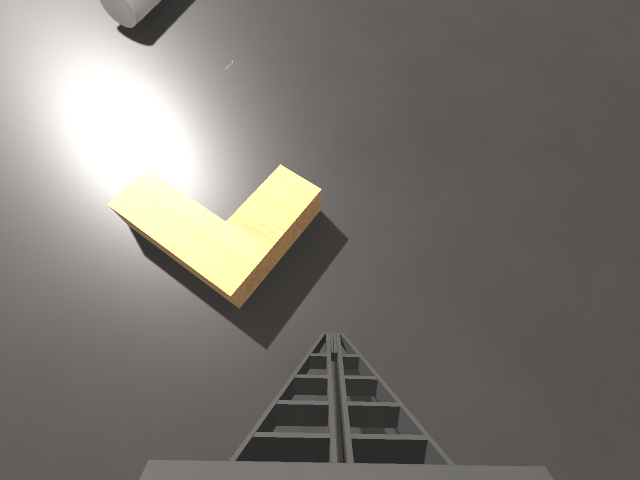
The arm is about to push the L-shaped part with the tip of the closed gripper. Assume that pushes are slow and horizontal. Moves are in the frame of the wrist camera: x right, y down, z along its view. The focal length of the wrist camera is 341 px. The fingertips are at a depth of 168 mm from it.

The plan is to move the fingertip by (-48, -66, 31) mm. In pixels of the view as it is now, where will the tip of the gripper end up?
(248, 209)

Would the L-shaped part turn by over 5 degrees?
Yes

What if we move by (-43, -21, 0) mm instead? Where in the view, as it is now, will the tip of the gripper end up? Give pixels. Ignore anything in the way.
(246, 293)

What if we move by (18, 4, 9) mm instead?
(366, 338)
